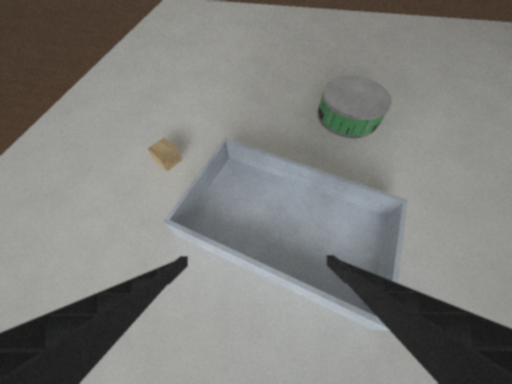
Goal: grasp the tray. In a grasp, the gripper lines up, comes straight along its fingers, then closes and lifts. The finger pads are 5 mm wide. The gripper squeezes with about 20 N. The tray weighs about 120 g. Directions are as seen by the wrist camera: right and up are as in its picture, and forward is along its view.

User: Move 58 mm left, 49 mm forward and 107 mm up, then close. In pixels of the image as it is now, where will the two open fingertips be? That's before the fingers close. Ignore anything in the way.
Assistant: [142, 132] and [248, 131]

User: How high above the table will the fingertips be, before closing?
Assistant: 63 mm

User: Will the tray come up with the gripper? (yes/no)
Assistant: no

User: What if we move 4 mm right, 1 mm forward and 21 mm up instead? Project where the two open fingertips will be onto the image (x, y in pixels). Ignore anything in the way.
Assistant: [194, 232] and [332, 231]

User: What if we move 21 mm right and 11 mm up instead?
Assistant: [217, 246] and [355, 245]
